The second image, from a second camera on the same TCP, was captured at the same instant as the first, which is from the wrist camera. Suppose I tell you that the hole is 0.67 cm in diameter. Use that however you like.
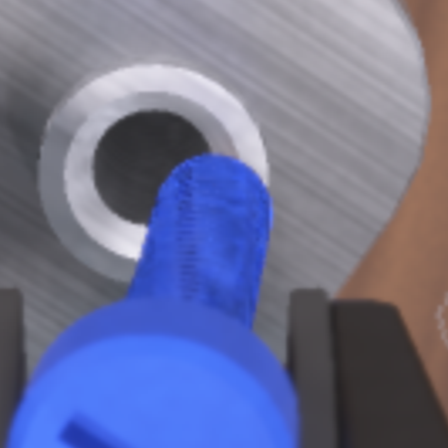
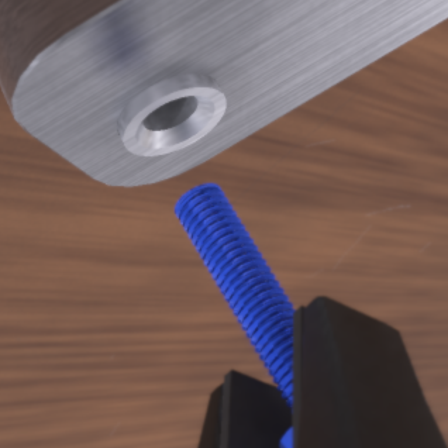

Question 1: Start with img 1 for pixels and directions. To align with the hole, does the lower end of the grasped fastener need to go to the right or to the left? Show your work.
Tip at (215, 207), hole at (152, 176)
Gap along the axis ≈ 8.3 mm
Pushed straight in, it lands at (211, 158)
Its miss has a component of 59.6 px to the right
Scale that way ≈ 18.45 px/mm
Offset = 59.6 / 18.45 = 3.2 mm
Final answer: Left

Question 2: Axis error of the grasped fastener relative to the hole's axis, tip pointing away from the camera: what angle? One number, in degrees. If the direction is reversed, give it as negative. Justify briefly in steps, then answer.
If it were straight, the grasped fastener would be seen about 18° from end-on
It's seen about 18° from end-on
Its back end leans 18 - 18 = 0°
Final answer: 0

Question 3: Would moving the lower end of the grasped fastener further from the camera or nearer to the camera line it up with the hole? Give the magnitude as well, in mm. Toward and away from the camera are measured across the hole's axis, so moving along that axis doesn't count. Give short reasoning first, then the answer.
Img 1: tip at (215, 207), hole at (152, 176)
Img 2: tip at (197, 199), hole at (175, 122)
Let g be the gap along the axis, d the offset away from img 1's camera, and s the offset to the right in img 1
s ≈ 3.2 mm
In img 1 it looks 1.6 mm out along the axis: 0.3 g + 0.95 d - 0.03 s = 1.6
In img 2 it looks 8.7 mm out along the axis: 0.87 g - 0.34 d + 0.35 s = 8.7
Solving: g = 8.4 mm, d = -0.9 mm
Final answer: Further, 0.9 mm

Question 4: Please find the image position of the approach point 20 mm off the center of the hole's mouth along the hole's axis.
(152, 306)

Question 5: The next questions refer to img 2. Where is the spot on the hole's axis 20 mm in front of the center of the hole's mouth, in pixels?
(250, 272)

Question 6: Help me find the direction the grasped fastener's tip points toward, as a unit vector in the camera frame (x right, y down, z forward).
[-0.49, -0.77, 0.40]

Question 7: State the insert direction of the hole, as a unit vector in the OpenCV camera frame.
[-0.43, -0.83, 0.35]

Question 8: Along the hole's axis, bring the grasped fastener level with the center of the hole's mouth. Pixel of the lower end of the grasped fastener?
(168, 140)
